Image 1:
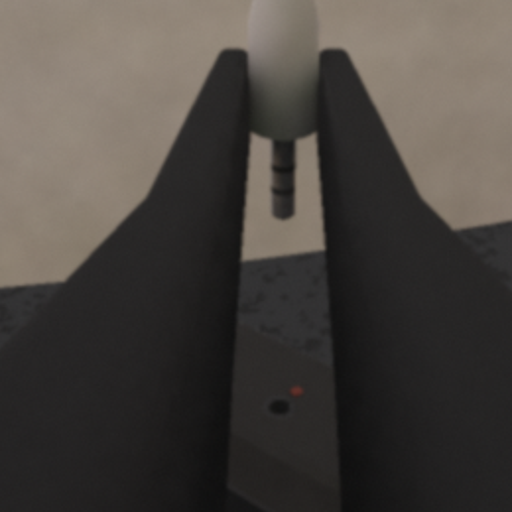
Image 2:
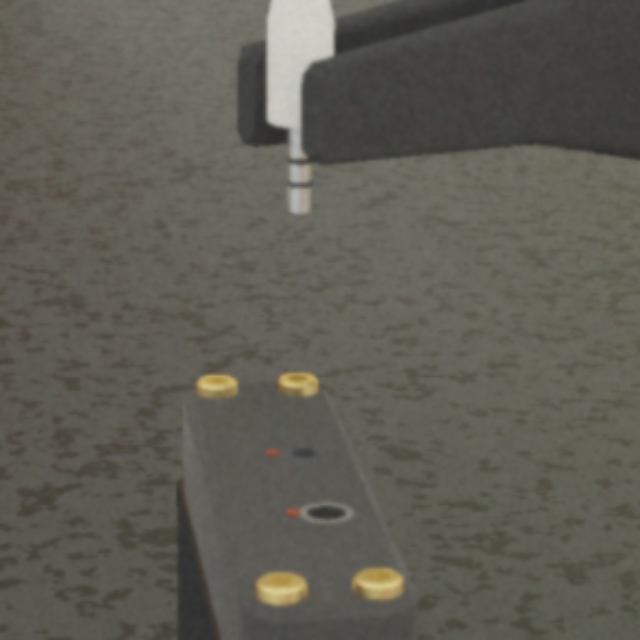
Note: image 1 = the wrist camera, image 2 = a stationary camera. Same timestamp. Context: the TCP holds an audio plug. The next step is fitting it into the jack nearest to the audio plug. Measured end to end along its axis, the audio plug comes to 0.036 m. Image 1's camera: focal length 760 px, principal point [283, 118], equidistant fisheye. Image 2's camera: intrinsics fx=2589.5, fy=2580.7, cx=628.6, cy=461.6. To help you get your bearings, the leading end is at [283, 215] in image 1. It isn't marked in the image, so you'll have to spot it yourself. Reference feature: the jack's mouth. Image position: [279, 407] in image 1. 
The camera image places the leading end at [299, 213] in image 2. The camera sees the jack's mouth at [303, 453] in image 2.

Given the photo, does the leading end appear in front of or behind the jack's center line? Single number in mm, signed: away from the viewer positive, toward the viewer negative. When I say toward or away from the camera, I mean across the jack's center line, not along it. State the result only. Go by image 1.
0.8
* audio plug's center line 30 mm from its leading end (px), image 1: [283, 12]
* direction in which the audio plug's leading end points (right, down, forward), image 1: [0.00, 0.92, 0.39]
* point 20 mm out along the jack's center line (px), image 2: [305, 328]
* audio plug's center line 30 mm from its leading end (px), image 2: [300, 10]
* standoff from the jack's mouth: 37.7 mm
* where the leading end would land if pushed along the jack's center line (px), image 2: [297, 454]
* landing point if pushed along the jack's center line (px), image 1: [282, 403]
